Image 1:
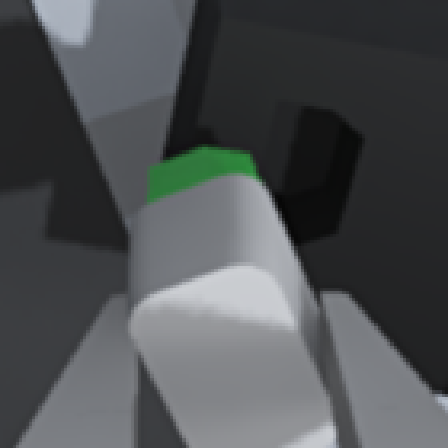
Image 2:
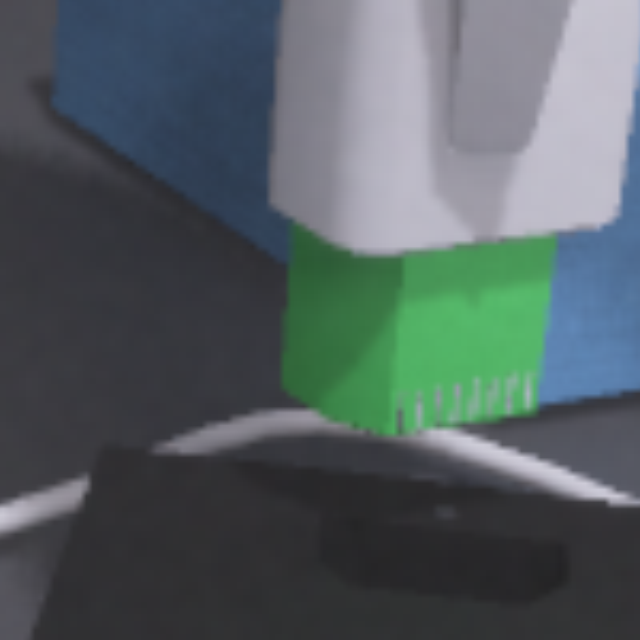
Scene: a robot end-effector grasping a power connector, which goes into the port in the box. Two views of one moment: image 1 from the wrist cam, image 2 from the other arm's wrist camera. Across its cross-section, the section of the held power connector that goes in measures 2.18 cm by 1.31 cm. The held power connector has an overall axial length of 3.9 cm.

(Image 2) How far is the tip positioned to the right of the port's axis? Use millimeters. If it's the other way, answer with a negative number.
-3

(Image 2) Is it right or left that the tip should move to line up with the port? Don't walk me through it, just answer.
right

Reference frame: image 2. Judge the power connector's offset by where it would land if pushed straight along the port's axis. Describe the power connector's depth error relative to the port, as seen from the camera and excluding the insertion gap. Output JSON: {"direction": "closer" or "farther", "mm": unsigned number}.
{"direction": "farther", "mm": 12}

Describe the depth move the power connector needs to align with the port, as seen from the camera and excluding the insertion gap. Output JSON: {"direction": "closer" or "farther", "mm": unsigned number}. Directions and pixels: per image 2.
{"direction": "closer", "mm": 12}

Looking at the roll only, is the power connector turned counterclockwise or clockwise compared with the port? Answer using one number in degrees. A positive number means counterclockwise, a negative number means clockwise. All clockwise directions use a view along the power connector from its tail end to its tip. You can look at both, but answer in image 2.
34

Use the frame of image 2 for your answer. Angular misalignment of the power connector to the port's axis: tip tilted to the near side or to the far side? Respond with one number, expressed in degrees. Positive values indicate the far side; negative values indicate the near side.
-1
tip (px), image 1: (224, 216)
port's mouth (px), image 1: (305, 178)
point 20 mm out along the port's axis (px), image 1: (320, 243)
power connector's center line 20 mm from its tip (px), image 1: (229, 290)
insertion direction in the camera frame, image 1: [-0.03, -0.45, 0.89]
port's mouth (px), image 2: (439, 561)
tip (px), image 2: (422, 398)
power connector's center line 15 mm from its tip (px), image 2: (439, 235)
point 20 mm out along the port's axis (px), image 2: (468, 346)
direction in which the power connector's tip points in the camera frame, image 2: [-0.04, 0.86, 0.51]
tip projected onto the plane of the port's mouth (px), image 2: (410, 502)
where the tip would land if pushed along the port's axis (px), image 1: (220, 184)

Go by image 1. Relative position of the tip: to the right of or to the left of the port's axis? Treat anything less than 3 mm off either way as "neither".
left
